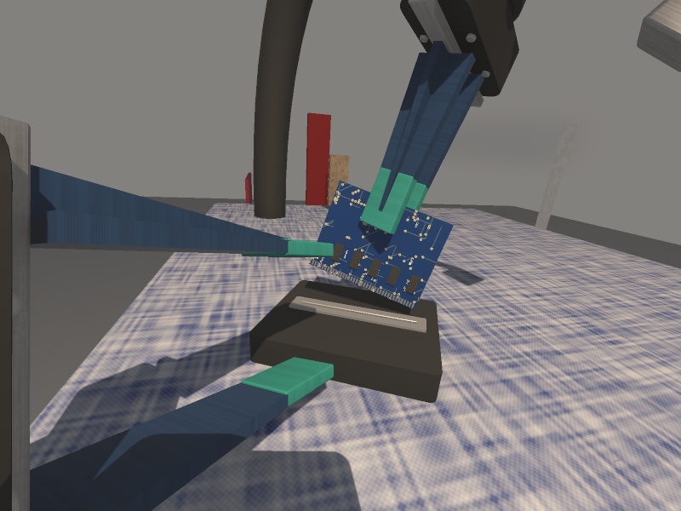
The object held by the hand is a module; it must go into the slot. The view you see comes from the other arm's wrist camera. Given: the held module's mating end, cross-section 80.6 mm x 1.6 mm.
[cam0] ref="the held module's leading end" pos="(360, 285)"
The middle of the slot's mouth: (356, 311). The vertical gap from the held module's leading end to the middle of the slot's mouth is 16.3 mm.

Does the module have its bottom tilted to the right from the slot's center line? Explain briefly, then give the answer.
Bottom at (360, 285)
30 mm back along its center line: (376, 246)
If it were straight, that would be at (364, 245)
The difference has a component of 12.9 px to the right
At about 1.48 px/mm, that's 12.9 / 1.48 = 8.7 mm
Its top leans asin(8.7 / 30) = 17° that way, so its bottom points to the left
Answer: no
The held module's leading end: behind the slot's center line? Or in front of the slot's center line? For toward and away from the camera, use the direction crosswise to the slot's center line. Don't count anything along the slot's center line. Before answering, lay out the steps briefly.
Bottom at (360, 285), slot at (356, 311)
Gap along the axis ≈ 16.3 mm
Pushed straight in, it lands at (358, 306)
Its miss has a component of 5.6 px away from the viewer
Scale that way ≈ 0.69 px/mm
Offset = 5.6 / 0.69 = 8.1 mm
Answer: behind
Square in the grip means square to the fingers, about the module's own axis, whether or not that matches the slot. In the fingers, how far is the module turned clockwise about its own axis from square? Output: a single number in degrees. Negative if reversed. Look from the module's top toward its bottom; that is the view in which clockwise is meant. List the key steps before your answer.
Across its bottom, its midline runs from (311, 264) to (411, 308)
Square in the fingers, that would run from (323, 263) to (405, 313)
So it's rolled about 28° anticlockwise
Answer: -28
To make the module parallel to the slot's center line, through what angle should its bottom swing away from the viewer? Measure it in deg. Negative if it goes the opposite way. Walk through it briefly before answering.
If it were straight, the module would be seen about 66° from end-on
It's seen about 75° from end-on
Its top leans 75 - 66 = 9° away from the viewer, so its bottom points toward the viewer
Answer: 9
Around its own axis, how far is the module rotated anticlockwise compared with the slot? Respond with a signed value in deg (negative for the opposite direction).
0
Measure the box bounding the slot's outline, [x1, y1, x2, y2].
[302, 301, 414, 323]
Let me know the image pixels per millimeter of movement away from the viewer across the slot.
0.7
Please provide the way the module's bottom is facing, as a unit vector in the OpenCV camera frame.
[-0.36, 0.91, 0.20]
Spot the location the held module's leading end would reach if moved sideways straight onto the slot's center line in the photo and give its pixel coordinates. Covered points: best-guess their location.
(358, 290)
